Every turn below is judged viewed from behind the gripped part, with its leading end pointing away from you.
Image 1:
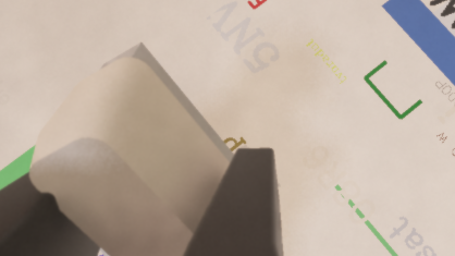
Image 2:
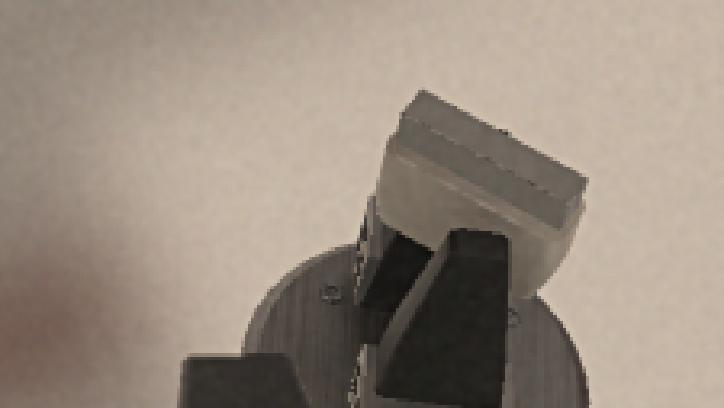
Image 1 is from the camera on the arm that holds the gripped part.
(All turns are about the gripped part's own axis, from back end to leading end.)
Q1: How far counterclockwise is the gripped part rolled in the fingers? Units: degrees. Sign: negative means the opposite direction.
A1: 28.7
